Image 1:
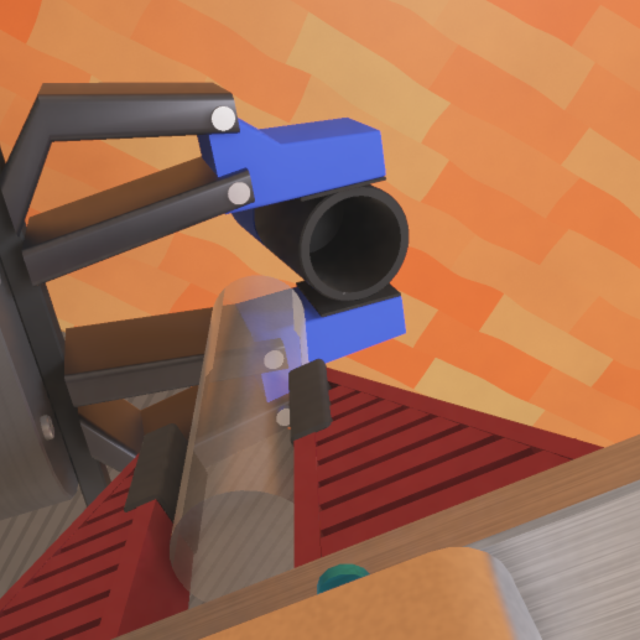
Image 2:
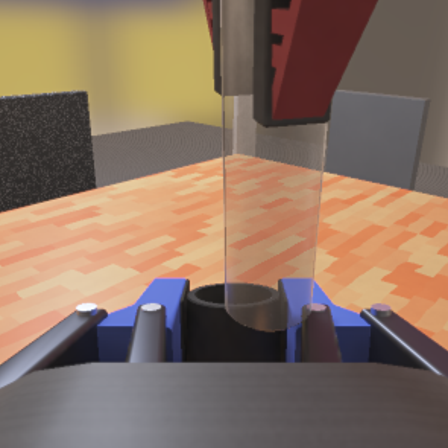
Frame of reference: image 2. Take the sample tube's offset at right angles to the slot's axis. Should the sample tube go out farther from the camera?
Yes

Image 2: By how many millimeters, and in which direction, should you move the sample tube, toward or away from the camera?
25.5 mm away from the camera

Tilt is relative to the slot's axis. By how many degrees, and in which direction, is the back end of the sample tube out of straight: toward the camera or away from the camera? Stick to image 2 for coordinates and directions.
18.6°, toward the camera

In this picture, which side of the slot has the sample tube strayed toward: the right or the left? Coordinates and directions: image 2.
It has strayed toward the right.

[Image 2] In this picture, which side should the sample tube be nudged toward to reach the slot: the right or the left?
It should be nudged toward the left.

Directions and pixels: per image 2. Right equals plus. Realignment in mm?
-8.6 mm
